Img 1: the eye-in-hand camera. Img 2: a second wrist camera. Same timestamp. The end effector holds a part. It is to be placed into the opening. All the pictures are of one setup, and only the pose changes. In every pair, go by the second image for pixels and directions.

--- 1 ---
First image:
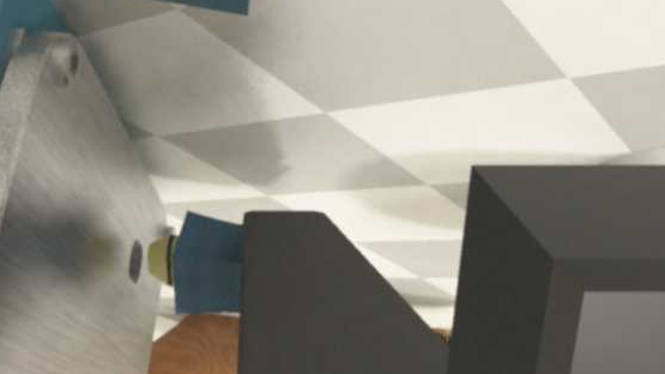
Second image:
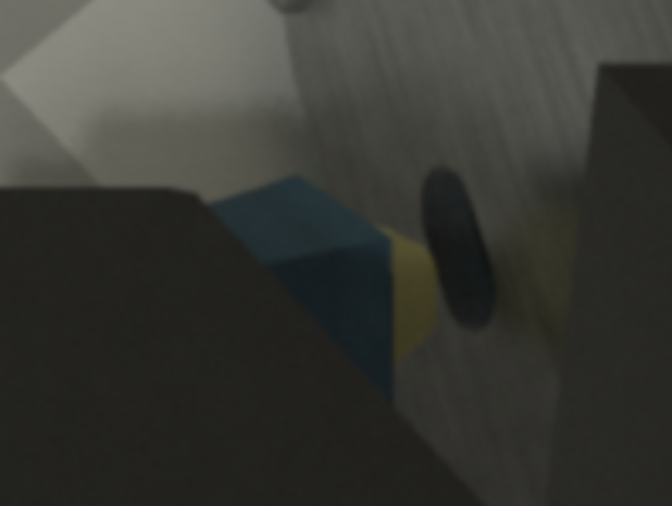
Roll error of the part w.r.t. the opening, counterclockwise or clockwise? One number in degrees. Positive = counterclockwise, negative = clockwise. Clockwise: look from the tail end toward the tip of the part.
-39
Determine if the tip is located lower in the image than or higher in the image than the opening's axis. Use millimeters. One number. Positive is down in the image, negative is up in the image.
+2
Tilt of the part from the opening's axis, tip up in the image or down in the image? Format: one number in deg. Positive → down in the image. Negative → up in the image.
-2
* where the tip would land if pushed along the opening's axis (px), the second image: (464, 285)

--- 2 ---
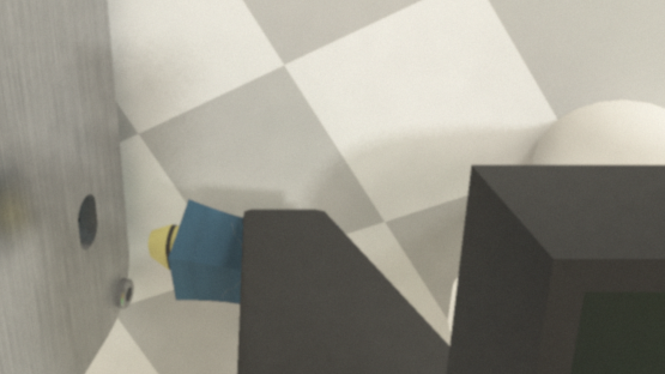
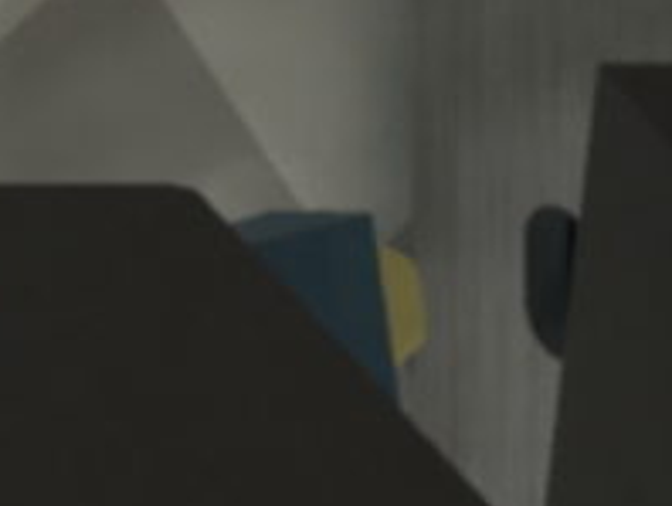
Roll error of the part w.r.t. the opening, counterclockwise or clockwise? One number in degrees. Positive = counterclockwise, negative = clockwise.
+17
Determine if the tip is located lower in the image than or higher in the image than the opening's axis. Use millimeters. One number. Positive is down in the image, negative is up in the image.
-1
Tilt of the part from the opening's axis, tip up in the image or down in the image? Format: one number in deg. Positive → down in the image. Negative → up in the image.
+3
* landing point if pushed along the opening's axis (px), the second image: (563, 265)

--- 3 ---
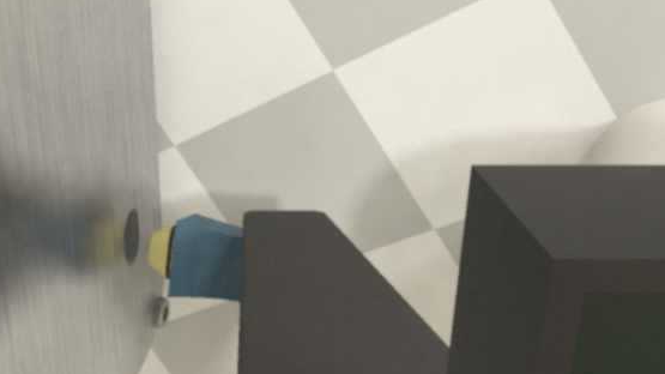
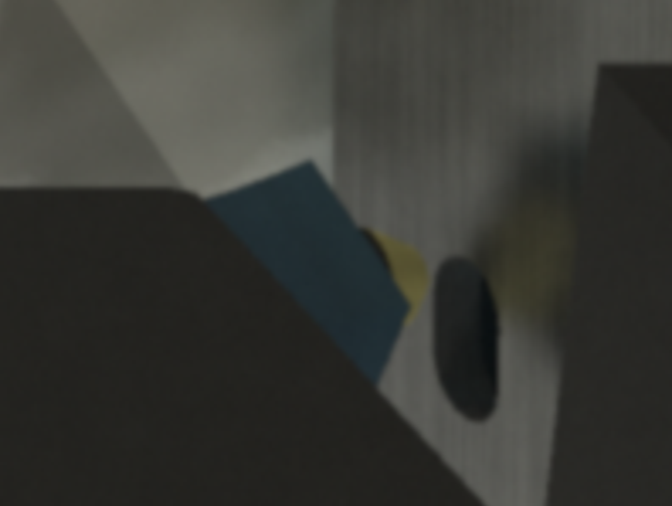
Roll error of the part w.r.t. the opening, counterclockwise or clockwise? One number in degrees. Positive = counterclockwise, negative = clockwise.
-28
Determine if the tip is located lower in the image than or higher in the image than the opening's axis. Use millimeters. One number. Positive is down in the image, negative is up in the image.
-4
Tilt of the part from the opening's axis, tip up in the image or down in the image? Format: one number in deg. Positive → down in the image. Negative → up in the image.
0
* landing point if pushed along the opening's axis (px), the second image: (444, 276)
